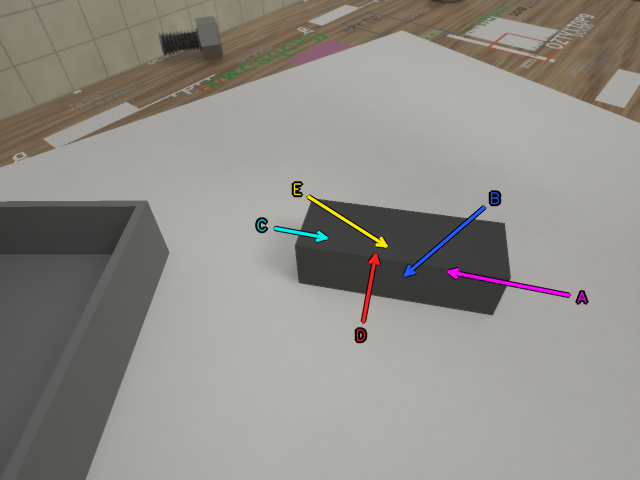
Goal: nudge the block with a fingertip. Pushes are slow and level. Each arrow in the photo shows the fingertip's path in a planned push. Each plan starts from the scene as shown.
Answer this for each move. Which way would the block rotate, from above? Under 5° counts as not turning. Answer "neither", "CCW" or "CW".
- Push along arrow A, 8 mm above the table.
neither
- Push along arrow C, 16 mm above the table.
neither
